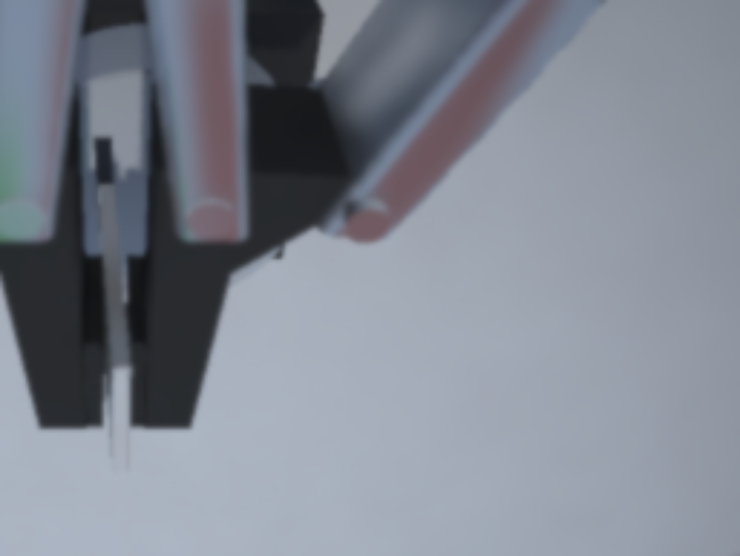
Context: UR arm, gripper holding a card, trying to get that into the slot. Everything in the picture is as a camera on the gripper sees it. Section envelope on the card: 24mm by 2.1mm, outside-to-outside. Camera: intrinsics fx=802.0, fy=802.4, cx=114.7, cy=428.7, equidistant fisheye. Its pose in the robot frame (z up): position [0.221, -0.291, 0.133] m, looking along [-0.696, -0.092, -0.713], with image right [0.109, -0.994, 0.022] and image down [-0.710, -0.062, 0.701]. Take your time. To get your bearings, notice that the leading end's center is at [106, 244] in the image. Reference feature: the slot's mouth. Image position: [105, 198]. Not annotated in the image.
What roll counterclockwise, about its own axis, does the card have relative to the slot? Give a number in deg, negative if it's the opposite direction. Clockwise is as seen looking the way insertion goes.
-1
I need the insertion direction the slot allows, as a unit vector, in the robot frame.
[0.22, 0.03, -0.97]
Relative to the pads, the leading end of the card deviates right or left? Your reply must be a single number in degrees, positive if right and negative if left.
-4
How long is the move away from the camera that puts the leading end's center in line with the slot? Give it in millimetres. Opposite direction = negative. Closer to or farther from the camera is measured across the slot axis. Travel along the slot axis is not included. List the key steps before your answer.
Leading end at [106, 244], slot at [105, 198]
Gap along the axis ≈ 10.4 mm
Pushed straight in, it lands at [105, 198]
Its miss has a component of 0.3 px away from the camera
Scale that way ≈ 4.71 px/mm
Offset = 0.3 / 4.71 = 0.1 mm
Answer: -0.1
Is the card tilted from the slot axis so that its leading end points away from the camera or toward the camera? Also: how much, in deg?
0°
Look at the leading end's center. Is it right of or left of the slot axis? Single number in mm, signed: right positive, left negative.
-0.1
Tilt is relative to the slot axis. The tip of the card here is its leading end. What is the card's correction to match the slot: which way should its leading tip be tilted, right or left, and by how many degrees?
Right, 2 degrees
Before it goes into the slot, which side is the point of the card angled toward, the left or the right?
It's angled toward the left.
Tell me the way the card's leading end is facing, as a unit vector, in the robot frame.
[0.23, 0.07, -0.97]
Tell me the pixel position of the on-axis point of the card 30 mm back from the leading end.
[119, 412]
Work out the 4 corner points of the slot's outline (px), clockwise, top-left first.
[93, 137], [112, 136], [115, 252], [99, 253]
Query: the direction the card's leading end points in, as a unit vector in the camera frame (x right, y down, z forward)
[-0.06, -0.85, 0.53]
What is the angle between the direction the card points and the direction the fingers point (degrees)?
91°
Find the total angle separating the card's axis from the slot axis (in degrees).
2°
